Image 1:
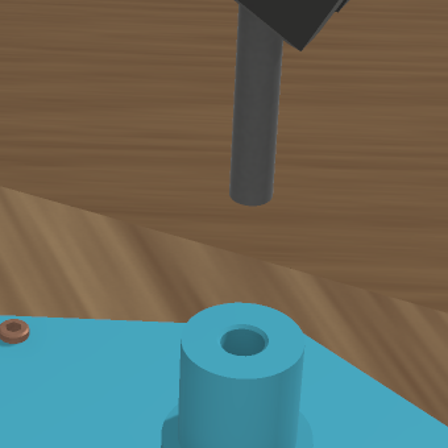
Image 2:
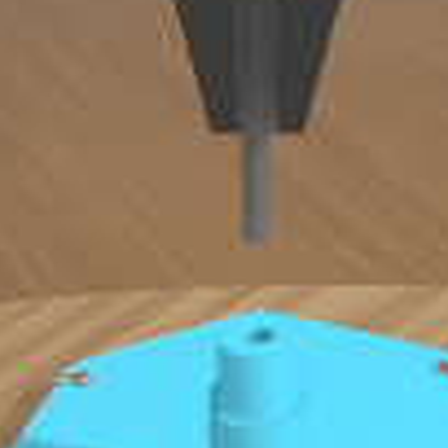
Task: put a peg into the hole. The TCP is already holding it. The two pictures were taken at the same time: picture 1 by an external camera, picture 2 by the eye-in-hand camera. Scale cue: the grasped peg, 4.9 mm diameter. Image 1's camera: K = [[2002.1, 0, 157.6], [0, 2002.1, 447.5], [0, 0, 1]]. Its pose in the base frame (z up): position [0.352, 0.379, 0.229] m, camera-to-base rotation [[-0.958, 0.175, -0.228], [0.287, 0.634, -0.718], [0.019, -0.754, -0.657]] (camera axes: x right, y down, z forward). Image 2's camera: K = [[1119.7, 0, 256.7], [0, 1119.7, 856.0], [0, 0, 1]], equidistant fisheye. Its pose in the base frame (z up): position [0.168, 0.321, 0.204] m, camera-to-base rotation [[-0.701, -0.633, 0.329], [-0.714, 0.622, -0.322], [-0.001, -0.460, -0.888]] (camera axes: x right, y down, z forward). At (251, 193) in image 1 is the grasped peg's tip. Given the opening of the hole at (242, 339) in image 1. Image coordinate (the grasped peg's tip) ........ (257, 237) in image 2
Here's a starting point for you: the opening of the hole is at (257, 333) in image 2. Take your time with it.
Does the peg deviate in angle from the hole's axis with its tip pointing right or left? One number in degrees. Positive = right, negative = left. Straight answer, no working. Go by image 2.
0

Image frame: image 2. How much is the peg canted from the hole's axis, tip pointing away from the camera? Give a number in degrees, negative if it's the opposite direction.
0
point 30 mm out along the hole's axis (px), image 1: (255, 120)
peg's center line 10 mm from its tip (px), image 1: (255, 116)
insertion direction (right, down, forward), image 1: [-0.02, 0.75, 0.66]
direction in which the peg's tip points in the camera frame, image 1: [-0.02, 0.75, 0.66]
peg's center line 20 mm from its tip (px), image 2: (257, 133)
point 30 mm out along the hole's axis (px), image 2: (257, 189)
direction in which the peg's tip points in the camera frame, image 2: [0.00, 0.46, 0.89]
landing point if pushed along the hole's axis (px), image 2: (257, 333)
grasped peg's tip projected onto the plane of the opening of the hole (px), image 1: (242, 340)
